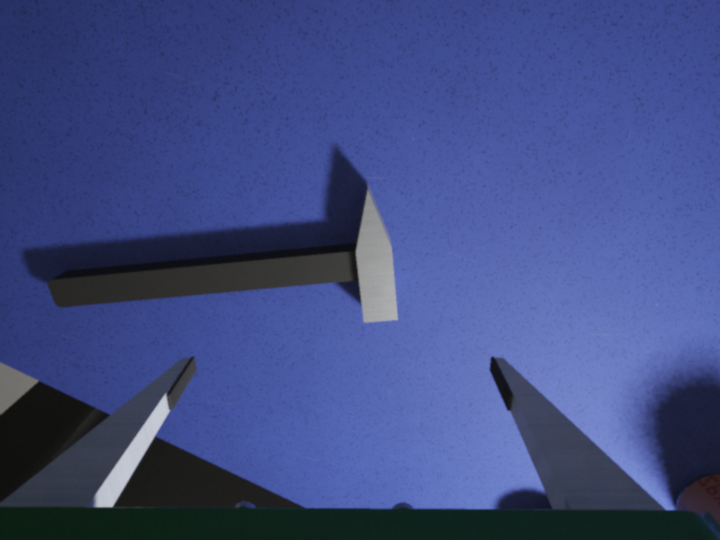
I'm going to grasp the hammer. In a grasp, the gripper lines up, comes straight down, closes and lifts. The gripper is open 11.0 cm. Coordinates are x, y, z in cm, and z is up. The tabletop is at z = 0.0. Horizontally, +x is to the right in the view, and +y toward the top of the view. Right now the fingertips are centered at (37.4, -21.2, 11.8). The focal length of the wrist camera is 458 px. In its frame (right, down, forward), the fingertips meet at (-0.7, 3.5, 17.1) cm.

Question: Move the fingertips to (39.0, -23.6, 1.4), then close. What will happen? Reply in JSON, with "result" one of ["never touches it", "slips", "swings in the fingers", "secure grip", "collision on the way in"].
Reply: {"result": "secure grip"}

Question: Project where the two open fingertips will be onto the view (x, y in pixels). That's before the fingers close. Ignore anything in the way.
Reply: (286, 301) and (468, 300)

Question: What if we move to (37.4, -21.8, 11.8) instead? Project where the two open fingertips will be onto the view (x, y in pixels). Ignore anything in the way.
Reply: (198, 376) and (488, 376)

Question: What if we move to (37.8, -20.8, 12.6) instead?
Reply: (199, 363) and (508, 363)
